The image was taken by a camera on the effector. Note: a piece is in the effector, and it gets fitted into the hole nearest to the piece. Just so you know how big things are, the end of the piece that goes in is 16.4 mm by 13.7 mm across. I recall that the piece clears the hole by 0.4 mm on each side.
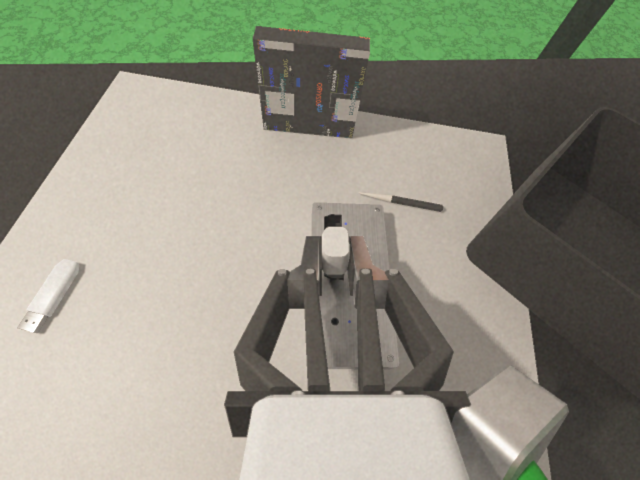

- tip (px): [333, 267]
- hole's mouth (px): [333, 268]
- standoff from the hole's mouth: 11 mm
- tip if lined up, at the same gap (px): [335, 263]
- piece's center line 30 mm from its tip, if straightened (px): [338, 248]
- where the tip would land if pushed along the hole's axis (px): [332, 272]
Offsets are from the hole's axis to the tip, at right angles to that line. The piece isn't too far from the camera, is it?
No, it isn't.
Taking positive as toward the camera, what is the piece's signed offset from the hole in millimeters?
+3 mm
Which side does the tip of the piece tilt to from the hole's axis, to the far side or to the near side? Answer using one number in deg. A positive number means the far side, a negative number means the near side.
-1
